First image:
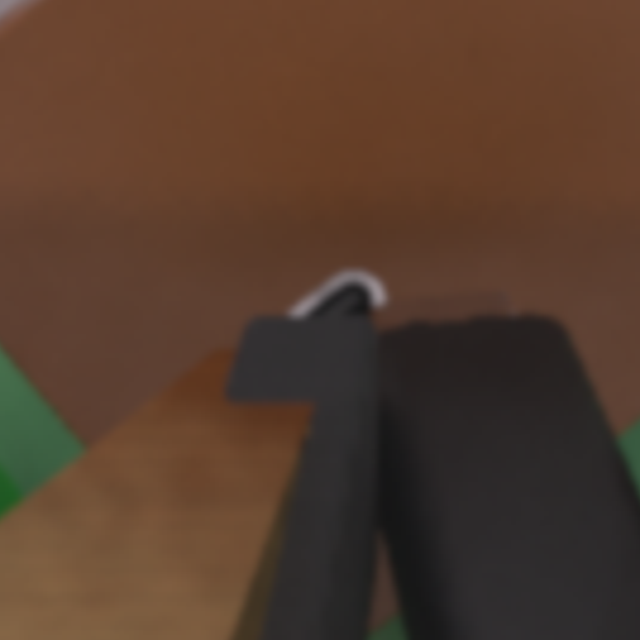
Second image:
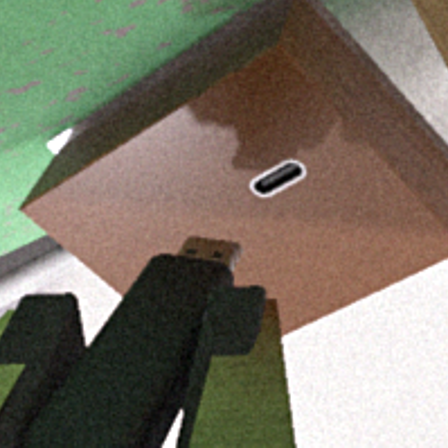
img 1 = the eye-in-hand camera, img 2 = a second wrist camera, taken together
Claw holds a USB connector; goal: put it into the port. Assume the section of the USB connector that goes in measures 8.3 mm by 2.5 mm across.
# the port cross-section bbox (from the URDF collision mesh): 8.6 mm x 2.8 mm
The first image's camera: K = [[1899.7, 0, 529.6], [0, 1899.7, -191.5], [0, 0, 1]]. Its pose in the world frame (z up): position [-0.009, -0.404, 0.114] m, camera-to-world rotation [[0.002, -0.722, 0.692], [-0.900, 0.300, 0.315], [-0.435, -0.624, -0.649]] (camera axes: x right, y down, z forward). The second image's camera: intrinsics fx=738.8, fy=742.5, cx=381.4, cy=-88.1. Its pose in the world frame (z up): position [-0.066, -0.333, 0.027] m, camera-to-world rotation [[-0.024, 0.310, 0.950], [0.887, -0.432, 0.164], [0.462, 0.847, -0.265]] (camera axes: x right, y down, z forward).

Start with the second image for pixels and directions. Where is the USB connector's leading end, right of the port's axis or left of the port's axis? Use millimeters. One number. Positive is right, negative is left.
-5.5
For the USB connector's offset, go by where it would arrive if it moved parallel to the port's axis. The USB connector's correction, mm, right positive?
5.5 mm
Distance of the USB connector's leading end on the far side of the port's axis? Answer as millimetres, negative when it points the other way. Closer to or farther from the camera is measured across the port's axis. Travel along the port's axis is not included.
5.9
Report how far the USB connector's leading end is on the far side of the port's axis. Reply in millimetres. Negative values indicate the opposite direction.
5.9
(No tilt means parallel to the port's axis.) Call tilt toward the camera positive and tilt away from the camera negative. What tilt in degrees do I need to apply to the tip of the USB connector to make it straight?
+9.2°
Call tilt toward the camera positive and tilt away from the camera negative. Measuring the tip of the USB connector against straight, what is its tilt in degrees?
-9.2°
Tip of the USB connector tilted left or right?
Right
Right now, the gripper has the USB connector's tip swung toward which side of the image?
Right
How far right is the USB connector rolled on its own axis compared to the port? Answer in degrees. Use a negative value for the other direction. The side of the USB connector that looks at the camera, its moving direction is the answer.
36.9
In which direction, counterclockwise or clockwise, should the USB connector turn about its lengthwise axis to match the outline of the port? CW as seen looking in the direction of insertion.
Counterclockwise
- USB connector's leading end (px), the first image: (441, 312)
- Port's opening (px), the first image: (315, 332)
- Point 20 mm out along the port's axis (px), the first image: (319, 464)
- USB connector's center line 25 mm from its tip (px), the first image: (536, 595)
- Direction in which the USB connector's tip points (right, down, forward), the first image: [-0.21, -0.26, 0.94]
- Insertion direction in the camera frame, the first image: [-0.12, -0.07, 0.99]
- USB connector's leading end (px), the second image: (214, 245)
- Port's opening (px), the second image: (277, 178)
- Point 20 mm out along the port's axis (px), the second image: (242, 301)
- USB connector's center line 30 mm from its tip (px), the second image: (93, 445)
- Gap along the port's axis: 9.0 mm
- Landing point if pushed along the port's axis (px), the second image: (232, 196)
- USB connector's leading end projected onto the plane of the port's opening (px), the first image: (430, 265)
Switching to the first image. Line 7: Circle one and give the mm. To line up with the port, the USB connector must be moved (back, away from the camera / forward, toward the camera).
Back, away from the camera, 3.1 mm
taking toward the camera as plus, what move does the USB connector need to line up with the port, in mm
-3.1 mm
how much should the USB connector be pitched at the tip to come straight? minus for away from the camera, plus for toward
-11.9°
